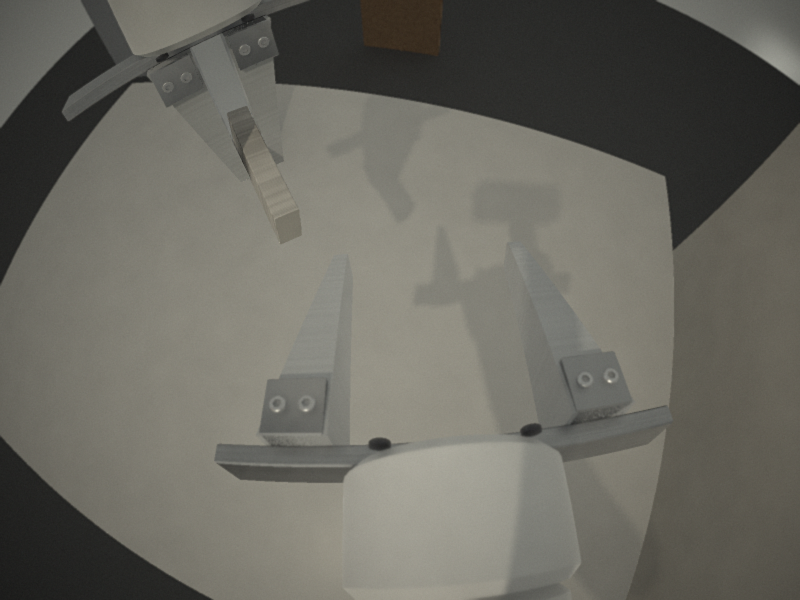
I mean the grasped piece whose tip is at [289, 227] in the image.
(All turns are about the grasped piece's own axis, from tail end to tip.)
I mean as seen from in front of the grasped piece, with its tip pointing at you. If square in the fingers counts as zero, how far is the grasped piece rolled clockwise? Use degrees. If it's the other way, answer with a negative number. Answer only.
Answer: 8
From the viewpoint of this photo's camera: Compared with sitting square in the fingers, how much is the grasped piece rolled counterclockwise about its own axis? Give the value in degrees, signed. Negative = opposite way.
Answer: -8
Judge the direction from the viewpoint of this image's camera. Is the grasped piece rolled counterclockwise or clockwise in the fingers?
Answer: Clockwise
